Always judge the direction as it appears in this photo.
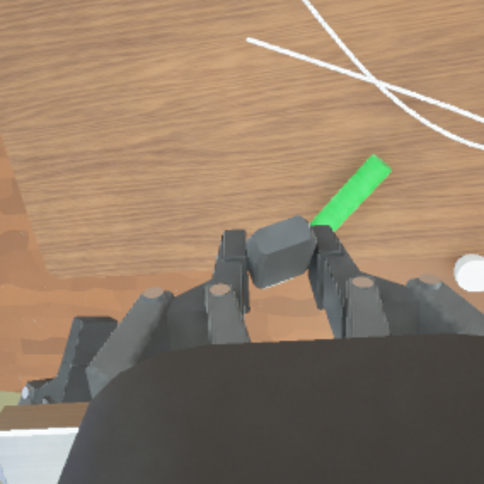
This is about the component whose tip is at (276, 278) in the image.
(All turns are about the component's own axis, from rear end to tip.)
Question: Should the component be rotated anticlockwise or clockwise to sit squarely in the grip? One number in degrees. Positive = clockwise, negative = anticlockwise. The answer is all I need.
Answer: 17

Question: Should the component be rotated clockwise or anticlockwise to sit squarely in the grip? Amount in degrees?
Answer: 17 deg clockwise
